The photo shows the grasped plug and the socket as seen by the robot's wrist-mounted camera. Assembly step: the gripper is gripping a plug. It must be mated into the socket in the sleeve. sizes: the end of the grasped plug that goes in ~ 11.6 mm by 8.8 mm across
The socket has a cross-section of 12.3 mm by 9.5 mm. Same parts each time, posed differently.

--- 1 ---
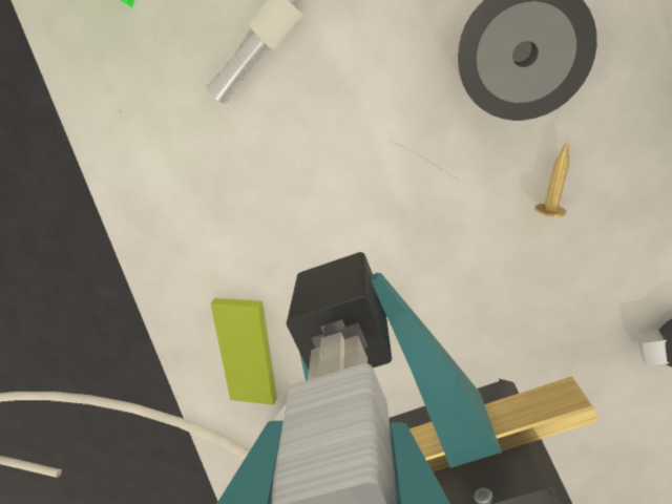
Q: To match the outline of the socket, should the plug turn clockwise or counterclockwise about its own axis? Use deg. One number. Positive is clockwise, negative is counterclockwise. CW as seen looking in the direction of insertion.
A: 0

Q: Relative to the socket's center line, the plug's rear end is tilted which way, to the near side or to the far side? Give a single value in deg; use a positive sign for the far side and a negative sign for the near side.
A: 0
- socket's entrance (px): (339, 342)
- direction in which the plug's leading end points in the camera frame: [0.02, -0.40, 0.92]

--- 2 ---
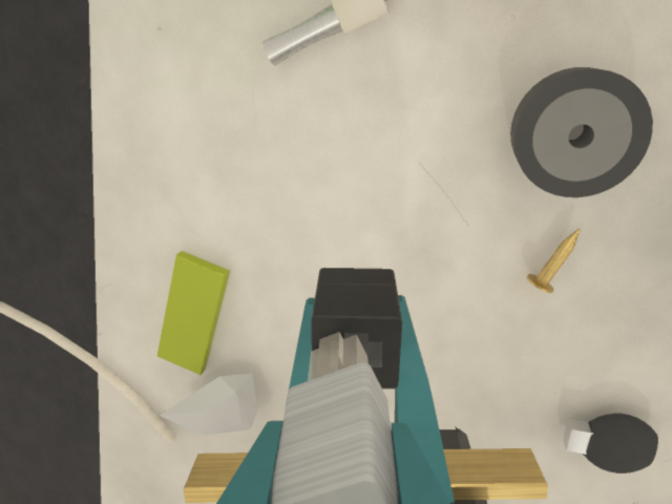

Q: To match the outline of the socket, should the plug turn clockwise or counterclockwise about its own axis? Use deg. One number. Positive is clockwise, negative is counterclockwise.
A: 25

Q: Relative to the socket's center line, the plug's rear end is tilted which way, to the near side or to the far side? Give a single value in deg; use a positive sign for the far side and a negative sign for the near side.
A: 0
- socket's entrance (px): (355, 354)
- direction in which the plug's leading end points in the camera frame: [0.02, -0.40, 0.92]

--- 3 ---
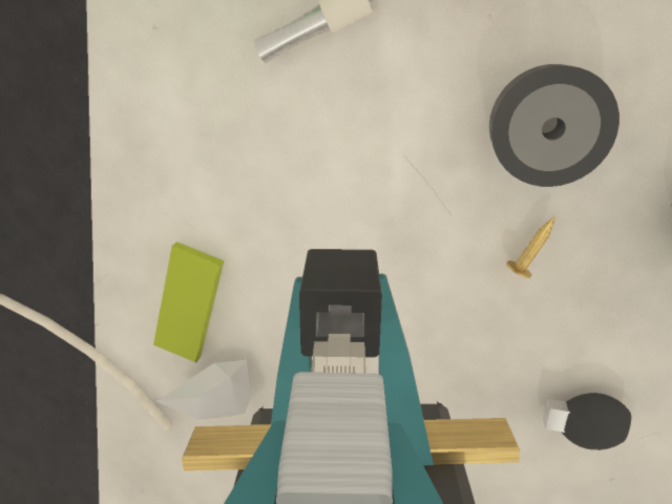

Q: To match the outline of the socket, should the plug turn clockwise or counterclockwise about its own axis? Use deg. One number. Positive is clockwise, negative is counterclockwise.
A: 0

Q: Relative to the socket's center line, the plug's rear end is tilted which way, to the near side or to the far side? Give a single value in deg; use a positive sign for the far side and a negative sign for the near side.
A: 0
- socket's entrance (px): (340, 324)
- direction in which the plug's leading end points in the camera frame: [0.02, -0.40, 0.92]

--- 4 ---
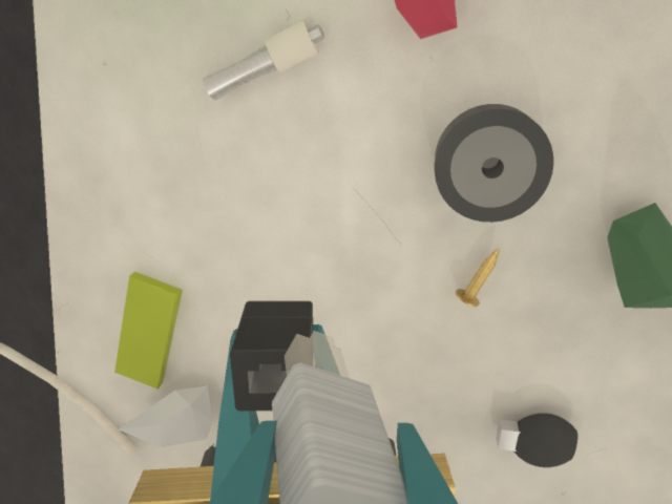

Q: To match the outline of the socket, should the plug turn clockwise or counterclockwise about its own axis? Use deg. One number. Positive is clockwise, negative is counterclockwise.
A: -28

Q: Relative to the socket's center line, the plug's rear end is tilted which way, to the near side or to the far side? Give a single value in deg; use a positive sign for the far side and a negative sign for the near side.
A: 0
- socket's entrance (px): (271, 382)
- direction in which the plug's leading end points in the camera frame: [-0.17, -0.42, 0.89]

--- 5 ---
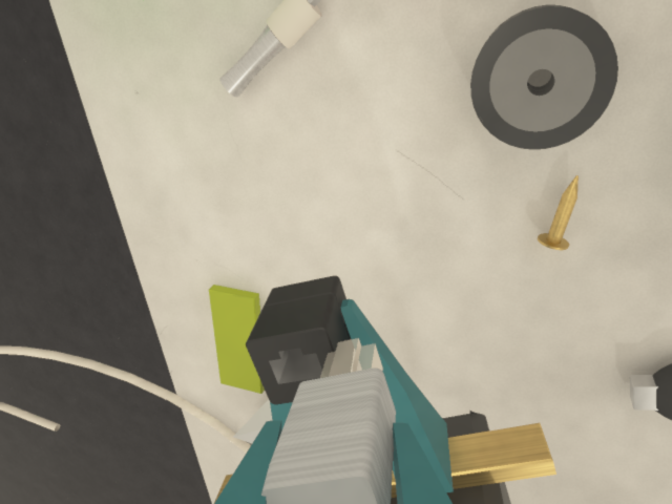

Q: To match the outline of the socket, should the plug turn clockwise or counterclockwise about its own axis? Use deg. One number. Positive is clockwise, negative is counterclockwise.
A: 2

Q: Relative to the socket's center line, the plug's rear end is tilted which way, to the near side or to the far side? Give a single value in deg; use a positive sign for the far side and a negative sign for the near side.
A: -6
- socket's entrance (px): (296, 368)
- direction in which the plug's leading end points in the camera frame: [0.14, -0.33, 0.93]

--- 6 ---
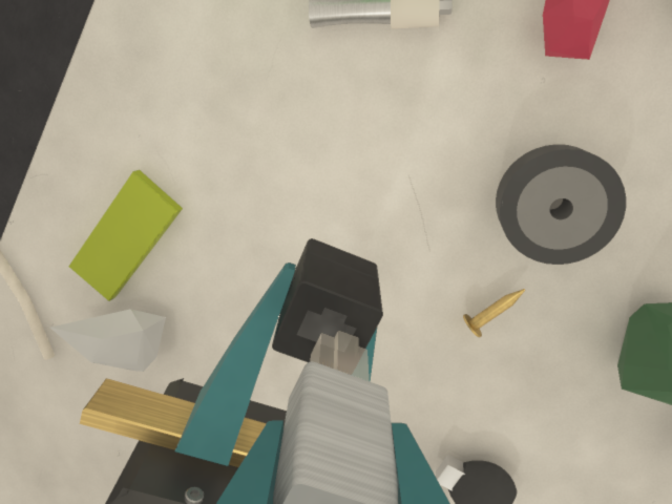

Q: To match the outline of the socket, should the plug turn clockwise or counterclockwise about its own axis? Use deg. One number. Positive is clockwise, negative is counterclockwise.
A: 0

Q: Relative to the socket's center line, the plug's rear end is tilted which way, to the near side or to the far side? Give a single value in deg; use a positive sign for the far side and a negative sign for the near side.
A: 1
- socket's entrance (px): (326, 331)
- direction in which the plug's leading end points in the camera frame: [0.02, -0.42, 0.91]

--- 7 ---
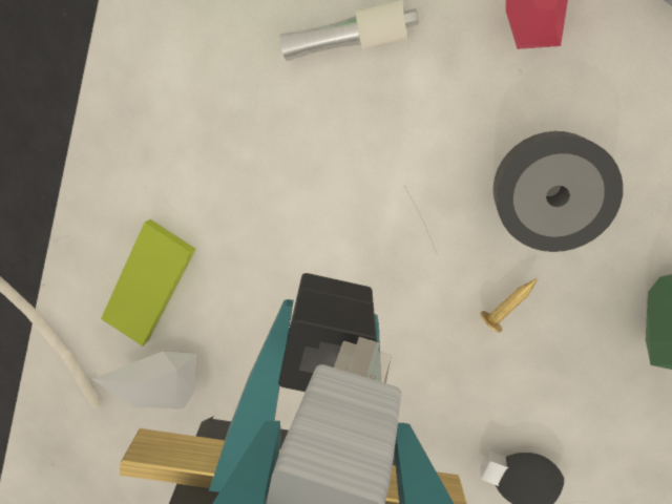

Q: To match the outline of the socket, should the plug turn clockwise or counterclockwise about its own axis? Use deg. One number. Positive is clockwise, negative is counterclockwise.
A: 2

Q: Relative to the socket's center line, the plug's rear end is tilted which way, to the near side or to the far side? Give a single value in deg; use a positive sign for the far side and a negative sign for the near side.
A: -3
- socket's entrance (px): (326, 363)
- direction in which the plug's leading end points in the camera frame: [0.20, -0.34, 0.92]

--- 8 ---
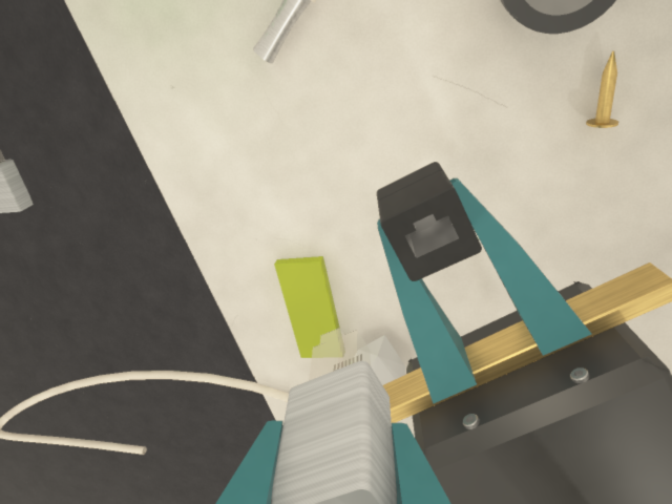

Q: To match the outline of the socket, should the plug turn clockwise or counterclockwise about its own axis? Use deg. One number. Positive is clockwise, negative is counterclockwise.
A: -1

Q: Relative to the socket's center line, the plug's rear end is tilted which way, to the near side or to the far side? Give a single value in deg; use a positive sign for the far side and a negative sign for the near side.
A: 2
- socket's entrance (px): (431, 237)
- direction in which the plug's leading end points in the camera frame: [0.03, -0.45, 0.89]
